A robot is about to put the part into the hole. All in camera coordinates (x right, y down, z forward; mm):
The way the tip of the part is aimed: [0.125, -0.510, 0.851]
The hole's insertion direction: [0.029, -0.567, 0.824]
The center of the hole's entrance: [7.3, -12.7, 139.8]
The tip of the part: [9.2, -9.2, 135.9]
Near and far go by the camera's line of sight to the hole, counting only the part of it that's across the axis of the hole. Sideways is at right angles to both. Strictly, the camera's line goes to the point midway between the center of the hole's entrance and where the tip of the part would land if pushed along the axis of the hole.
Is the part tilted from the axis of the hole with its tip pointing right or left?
right
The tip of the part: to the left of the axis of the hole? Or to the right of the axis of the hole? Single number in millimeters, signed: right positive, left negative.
2.1
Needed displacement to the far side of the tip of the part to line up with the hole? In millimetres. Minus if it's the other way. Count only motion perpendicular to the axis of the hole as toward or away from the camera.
-0.8
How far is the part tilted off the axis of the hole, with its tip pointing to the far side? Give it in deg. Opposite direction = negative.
4
